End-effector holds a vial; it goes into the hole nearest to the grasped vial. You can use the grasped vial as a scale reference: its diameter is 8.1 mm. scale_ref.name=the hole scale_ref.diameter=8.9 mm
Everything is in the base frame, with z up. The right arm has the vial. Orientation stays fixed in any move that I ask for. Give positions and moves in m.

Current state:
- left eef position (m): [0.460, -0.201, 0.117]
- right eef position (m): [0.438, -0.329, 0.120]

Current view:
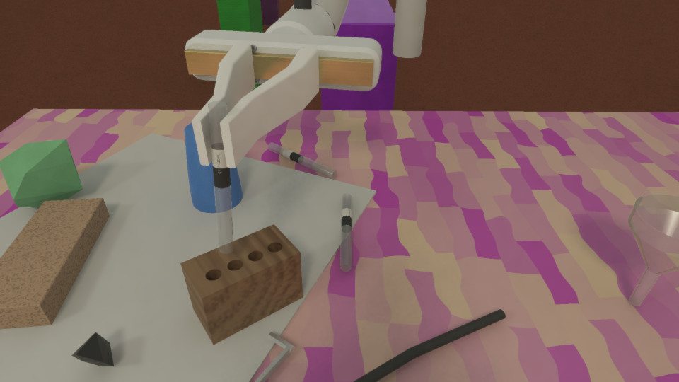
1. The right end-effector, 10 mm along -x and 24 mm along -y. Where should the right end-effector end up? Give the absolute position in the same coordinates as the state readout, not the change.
[0.428, -0.353, 0.120]
